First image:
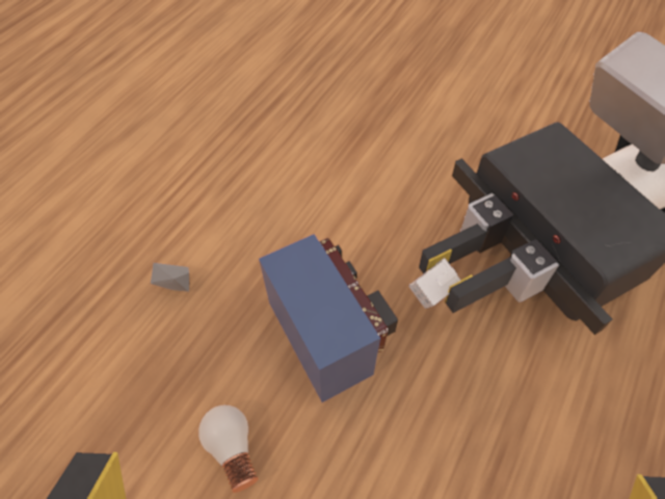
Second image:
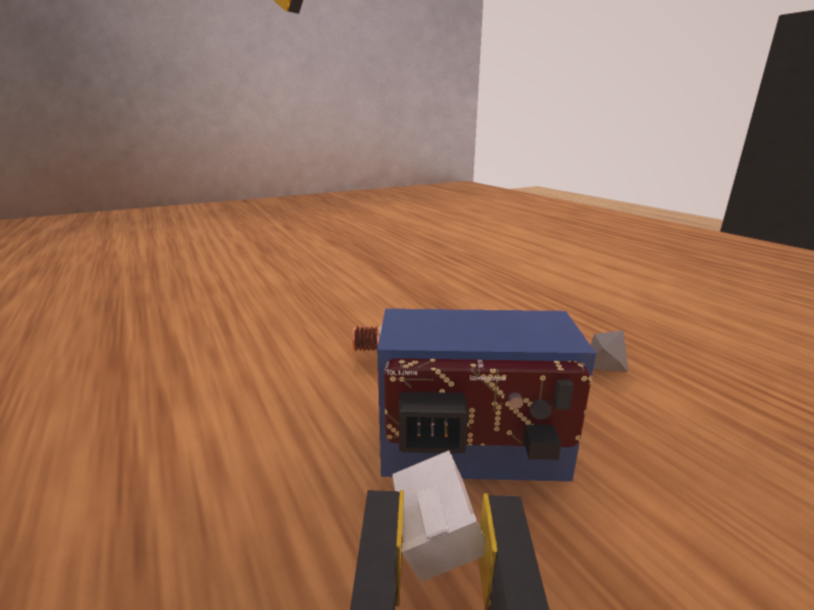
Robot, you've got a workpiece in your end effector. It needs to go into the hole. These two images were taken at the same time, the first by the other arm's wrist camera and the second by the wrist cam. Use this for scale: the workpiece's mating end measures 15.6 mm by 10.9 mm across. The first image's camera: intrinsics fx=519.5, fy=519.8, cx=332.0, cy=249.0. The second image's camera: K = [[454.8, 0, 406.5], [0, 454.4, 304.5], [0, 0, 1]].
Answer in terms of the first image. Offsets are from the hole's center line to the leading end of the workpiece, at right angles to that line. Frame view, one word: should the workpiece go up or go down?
up

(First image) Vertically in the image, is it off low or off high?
Low

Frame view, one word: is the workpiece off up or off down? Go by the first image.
down

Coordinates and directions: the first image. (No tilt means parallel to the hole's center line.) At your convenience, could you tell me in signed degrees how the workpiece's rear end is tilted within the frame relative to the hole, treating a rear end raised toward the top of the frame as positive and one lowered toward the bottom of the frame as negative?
+10°

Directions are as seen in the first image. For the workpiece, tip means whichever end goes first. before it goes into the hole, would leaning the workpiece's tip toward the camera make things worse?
yes

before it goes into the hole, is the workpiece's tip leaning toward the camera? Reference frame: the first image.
yes

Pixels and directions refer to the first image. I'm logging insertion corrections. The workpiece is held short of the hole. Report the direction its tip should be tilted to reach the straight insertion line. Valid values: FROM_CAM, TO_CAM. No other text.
FROM_CAM

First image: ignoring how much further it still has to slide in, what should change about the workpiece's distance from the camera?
make it farther

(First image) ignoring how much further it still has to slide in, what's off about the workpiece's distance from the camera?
it's too close
